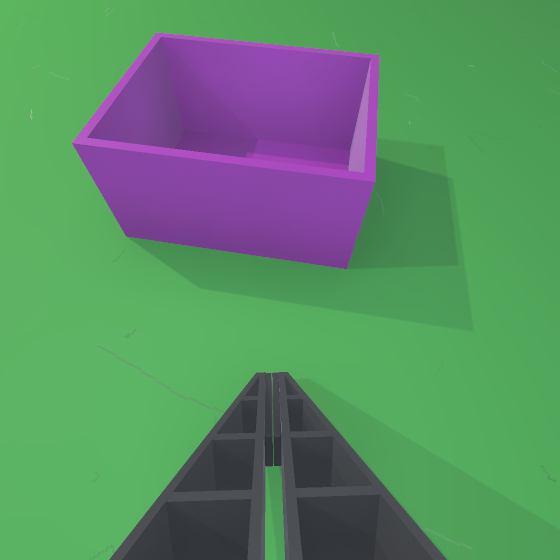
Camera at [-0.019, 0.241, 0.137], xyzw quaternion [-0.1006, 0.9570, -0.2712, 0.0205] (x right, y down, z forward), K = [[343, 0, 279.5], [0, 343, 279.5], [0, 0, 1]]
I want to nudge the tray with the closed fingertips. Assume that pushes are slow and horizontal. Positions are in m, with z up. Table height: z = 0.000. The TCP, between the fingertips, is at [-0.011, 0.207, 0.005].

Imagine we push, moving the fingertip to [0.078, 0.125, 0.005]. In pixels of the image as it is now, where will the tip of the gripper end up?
[142, 195]

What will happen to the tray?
It slides, and turns clockwise by about 20° (seen from above).

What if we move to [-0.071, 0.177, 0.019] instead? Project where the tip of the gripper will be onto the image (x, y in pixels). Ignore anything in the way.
[444, 329]

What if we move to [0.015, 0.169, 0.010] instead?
[232, 282]

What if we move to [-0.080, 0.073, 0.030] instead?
[464, 136]
